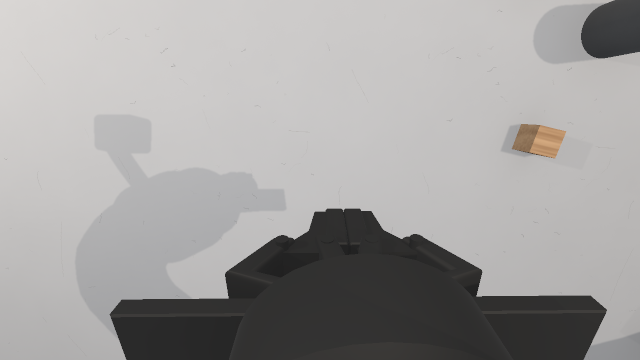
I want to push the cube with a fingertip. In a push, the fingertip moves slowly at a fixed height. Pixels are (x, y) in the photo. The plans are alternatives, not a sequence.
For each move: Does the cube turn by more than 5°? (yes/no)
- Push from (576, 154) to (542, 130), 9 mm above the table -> yes
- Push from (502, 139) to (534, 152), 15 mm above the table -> yes
